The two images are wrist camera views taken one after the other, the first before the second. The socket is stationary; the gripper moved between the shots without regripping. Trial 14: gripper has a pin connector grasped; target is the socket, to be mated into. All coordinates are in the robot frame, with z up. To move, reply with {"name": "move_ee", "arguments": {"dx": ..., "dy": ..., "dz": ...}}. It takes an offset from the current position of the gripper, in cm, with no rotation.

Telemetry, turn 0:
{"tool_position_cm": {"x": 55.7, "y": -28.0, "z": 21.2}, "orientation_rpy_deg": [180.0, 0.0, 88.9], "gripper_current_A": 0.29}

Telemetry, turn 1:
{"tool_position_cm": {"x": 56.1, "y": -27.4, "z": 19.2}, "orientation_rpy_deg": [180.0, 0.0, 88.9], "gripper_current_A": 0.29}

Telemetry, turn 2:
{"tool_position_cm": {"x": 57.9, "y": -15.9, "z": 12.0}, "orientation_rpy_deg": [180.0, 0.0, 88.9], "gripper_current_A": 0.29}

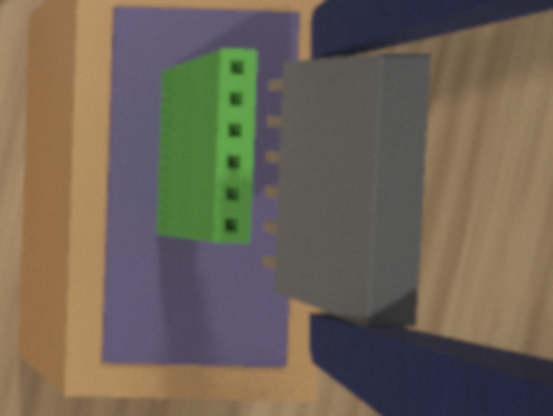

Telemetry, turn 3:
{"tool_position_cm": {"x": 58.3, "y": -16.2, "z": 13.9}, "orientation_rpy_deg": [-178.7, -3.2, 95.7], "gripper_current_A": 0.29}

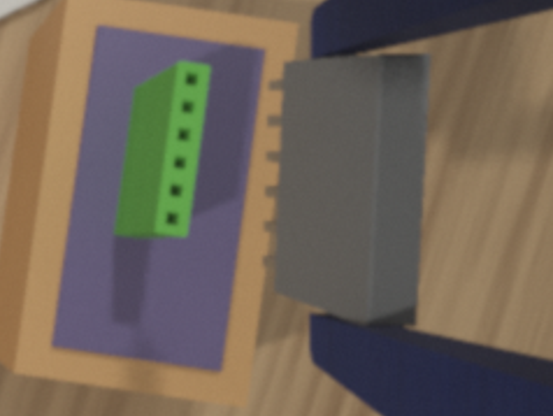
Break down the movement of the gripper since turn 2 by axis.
{"x": 0.4, "y": -0.3, "z": 1.9}

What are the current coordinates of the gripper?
{"x": 58.3, "y": -16.2, "z": 13.9}

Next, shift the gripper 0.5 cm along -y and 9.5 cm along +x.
{"name": "move_ee", "arguments": {"dx": 9.5, "dy": -0.5, "dz": 0.0}}
